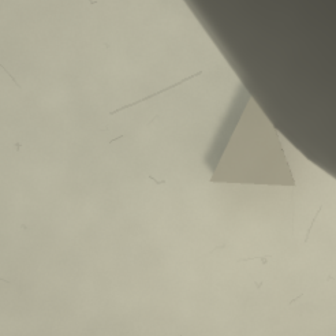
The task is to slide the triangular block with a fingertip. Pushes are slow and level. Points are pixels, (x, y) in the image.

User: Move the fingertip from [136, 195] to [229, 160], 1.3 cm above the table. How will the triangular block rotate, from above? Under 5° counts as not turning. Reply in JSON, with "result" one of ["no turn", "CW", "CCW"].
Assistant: {"result": "CCW"}
